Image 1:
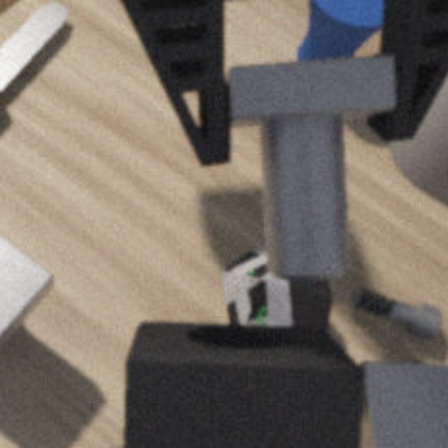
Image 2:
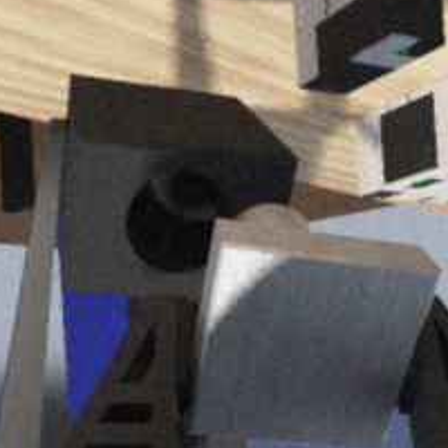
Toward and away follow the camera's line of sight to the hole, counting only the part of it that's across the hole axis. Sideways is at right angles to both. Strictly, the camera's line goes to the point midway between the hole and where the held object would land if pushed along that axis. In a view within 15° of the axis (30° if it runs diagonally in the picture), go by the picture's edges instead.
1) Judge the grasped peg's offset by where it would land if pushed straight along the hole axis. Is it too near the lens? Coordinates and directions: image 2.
No
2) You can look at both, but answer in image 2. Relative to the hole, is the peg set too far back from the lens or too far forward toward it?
Too far back from the lens, 6.3 mm.
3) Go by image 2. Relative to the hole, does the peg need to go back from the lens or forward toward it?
Forward toward the lens, 6.3 mm.
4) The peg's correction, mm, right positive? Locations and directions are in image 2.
-11.8 mm
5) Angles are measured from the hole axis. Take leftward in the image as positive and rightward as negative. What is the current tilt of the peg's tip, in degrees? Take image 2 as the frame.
-5°
